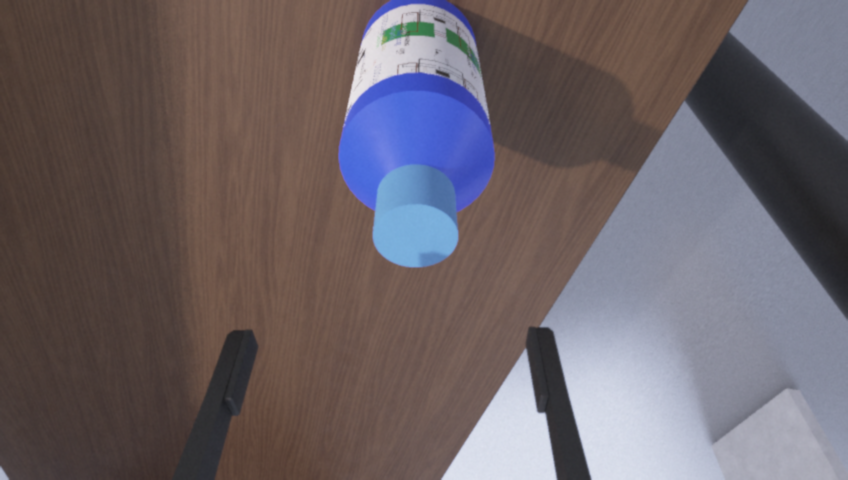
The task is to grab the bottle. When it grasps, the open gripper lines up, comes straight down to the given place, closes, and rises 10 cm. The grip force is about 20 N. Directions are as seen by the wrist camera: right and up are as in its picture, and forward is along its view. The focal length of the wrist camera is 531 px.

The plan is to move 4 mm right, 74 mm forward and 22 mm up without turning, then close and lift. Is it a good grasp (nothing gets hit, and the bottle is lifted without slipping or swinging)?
No.

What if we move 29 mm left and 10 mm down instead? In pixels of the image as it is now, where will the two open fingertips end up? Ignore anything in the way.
(138, 376) and (408, 374)

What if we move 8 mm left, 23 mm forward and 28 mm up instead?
(252, 225) and (482, 222)

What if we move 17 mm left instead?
(186, 337) and (456, 334)

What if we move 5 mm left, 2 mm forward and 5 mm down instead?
(240, 356) and (506, 354)
